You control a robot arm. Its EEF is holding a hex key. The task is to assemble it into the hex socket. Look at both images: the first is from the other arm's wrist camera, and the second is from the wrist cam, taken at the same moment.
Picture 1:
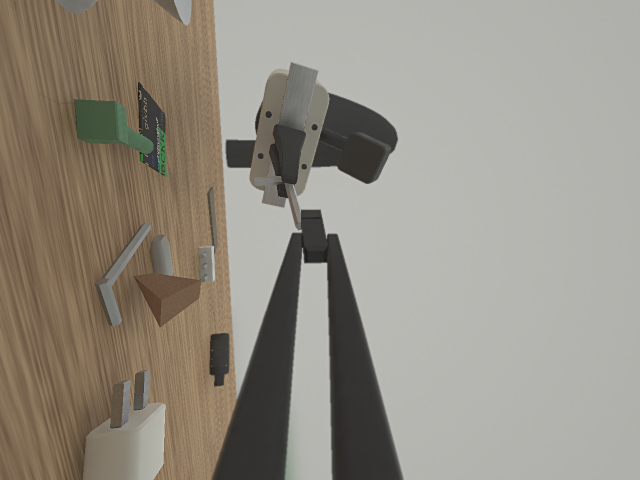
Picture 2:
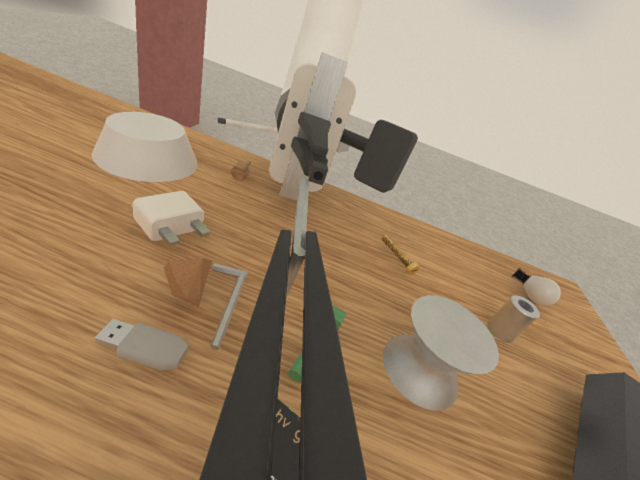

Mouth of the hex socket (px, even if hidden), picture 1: [310, 217]
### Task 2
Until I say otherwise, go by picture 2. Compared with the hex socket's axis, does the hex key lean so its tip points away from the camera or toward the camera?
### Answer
Toward
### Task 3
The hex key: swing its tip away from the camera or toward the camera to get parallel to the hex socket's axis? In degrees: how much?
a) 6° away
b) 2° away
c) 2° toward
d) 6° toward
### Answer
a
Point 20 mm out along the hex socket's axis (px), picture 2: [319, 192]
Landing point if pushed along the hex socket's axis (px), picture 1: [301, 229]
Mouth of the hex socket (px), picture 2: [318, 175]
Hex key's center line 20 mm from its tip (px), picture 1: [295, 206]
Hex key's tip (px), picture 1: [300, 226]
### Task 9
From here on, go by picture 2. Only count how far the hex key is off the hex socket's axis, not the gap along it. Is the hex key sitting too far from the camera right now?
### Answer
Yes
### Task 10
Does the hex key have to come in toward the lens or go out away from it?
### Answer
in
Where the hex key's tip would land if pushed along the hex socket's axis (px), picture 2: [304, 179]
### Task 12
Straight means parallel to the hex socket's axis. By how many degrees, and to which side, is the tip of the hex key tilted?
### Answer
2° to the right
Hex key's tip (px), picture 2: [304, 181]
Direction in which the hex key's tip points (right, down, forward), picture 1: [0.19, 0.53, -0.83]
